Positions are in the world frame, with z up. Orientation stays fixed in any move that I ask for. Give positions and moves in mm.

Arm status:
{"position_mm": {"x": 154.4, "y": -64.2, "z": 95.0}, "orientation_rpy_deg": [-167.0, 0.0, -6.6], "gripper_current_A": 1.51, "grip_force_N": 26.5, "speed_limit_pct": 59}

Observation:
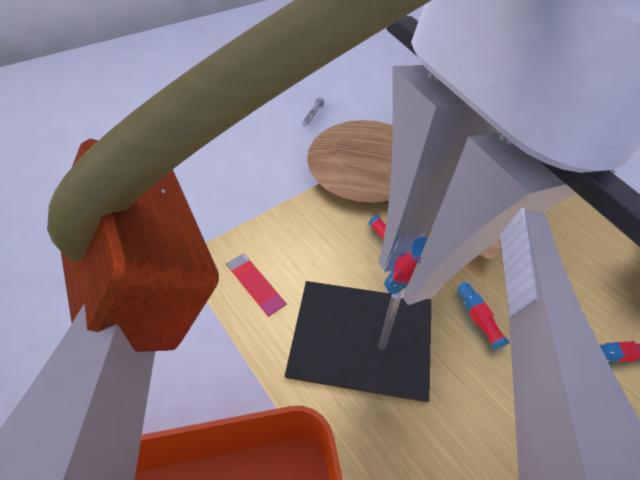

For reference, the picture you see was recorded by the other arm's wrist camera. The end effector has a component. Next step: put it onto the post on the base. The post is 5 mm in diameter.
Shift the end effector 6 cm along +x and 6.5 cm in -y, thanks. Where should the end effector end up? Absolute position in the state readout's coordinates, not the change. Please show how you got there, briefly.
Now at {"x": 154.4, "y": -64.2, "z": 95.0}
Move by {"x": 60.0, "y": -65.0, "z": 0.0}
x: 154.4 + 60.0 = 214.4
y: -64.2 - 65.0 = -129.2
z: 95.0 + 0.0 = 95.0
Final answer: {"x": 214.4, "y": -129.2, "z": 95.0}
